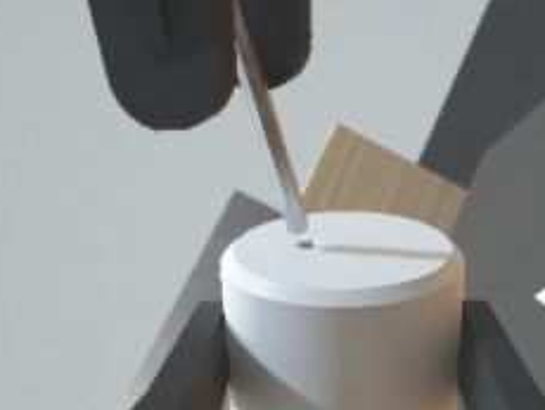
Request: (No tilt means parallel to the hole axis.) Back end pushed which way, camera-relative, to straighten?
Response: Away from the camera.
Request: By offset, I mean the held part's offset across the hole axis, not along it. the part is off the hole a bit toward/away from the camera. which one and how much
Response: toward, 1.7 mm
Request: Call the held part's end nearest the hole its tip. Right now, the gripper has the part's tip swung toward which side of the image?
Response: Right
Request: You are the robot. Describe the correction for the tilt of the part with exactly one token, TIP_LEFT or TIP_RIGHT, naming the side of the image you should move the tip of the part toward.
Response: TIP_LEFT
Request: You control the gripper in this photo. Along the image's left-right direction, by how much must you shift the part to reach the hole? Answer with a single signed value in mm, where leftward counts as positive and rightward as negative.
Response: -1.3 mm
